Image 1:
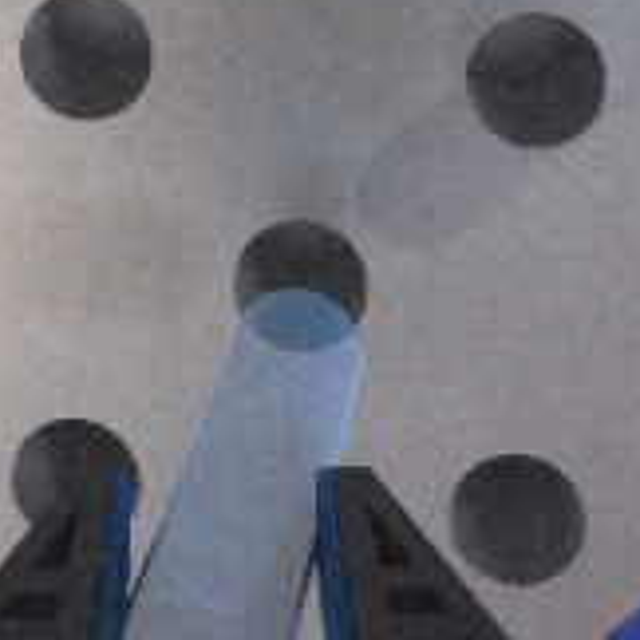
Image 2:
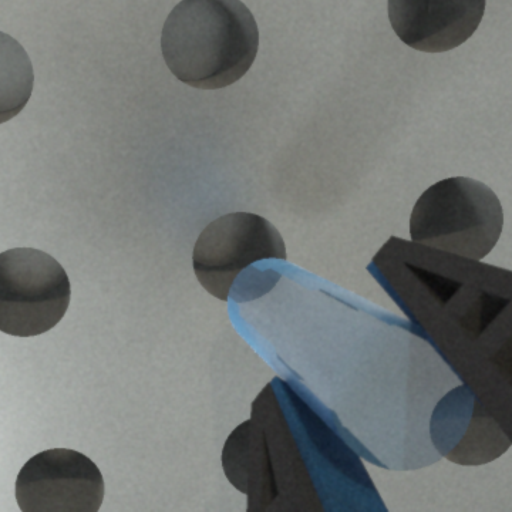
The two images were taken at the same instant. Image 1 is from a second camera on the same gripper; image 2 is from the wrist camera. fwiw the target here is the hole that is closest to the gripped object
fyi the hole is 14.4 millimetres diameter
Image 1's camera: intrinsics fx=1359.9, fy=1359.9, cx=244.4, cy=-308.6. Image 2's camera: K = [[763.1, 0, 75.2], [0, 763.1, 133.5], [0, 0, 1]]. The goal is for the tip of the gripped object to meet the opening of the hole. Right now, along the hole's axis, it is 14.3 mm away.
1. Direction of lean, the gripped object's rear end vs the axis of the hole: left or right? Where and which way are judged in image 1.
left
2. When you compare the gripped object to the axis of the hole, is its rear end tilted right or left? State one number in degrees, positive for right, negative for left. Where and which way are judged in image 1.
-8
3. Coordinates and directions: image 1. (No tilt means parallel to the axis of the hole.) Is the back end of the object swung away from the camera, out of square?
Yes
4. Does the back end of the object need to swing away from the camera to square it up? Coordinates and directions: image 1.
No
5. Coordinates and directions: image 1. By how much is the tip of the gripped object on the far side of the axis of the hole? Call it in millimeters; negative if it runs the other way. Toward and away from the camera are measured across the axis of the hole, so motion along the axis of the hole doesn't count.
-1.8
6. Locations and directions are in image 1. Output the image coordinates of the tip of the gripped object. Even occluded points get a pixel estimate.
(301, 342)
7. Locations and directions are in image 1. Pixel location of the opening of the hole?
(300, 286)
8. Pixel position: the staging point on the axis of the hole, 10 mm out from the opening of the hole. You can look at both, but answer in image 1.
(295, 336)
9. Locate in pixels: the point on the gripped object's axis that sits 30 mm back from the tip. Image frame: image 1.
(224, 583)
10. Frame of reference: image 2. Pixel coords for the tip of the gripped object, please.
(270, 302)
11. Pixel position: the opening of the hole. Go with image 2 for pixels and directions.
(239, 257)
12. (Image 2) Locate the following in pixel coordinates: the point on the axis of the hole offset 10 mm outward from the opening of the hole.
(255, 280)
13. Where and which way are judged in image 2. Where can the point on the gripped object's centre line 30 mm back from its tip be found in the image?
(359, 366)
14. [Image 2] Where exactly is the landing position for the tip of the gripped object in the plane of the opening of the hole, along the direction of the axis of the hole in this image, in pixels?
(245, 267)
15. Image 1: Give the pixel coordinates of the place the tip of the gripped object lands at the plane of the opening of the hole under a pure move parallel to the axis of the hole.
(307, 270)
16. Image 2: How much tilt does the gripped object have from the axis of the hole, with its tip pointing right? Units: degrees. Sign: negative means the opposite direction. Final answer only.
-1
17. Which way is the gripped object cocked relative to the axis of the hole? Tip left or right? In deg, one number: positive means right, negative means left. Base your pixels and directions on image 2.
-1
